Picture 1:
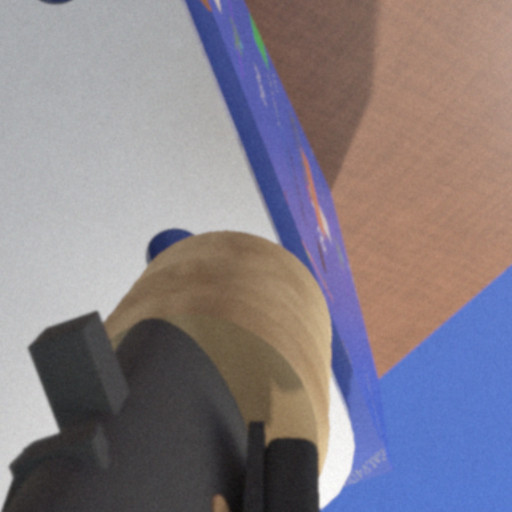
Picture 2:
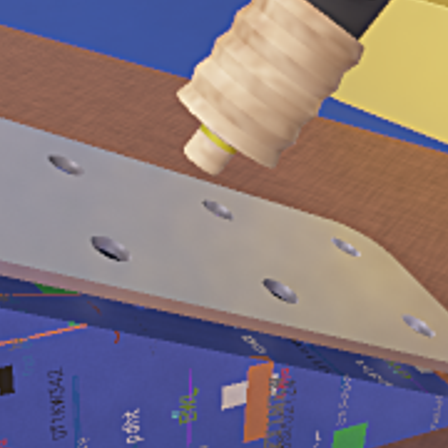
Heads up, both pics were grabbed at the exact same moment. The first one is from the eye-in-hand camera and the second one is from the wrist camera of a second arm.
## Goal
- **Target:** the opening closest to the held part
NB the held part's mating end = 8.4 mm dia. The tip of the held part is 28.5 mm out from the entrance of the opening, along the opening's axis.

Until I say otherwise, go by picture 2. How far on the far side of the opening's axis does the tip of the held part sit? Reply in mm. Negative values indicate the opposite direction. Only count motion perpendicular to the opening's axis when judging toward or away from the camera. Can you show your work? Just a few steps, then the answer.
Picture 2: tip at [200, 162], opening at [111, 248]
Picture 1: tip at [234, 311], opening at [176, 257]
Let g be the gap along the axis, d the offset away from picture 2's camera, and s the offset to the right in picture 2
s ≈ 7.8 mm
In picture 2 it looks 22.3 mm out along the axis: 0.92 g + 0.4 d - 0.01 s = 22.3
In picture 1 it looks 8.7 mm across the axis (right is positive): -0.99 d - 0.1 s = 8.7
Solving: g = 28.5 mm, d = -9.6 mm
Answer: -9.6

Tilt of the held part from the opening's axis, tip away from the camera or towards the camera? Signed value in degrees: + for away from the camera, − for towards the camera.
-4

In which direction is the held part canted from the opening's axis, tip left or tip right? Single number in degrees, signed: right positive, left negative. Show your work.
Tip at [200, 162]
30 mm back along its center line: [298, 37]
If it were straight, that would be at [274, 23]
The difference has a component of 27.8 px right
At about 5.45 px/mm, that's 27.8 / 5.45 = 5.1 mm
Its tail end leans asin(5.1 / 30) = 10° that way, so its tip points left
Answer: -10
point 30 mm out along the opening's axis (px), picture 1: [144, 360]
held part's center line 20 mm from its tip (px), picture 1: [213, 371]
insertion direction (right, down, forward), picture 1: [0.00, -0.25, 0.97]
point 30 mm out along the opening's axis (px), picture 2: [174, 125]
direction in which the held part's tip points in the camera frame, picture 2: [-0.60, 0.78, 0.20]
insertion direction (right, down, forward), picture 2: [-0.44, 0.85, 0.28]
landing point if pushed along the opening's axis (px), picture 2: [136, 283]
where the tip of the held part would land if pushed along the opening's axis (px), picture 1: [247, 221]
